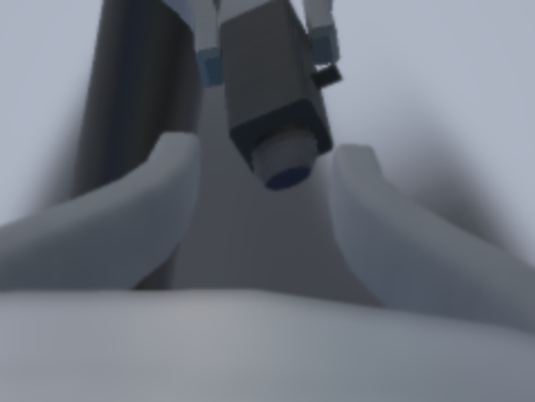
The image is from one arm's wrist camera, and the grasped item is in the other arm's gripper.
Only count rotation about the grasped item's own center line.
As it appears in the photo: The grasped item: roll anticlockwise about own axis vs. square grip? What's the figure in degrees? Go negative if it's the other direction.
+15
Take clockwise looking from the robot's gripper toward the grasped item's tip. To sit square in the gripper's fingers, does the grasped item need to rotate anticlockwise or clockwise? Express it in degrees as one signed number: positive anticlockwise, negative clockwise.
+15
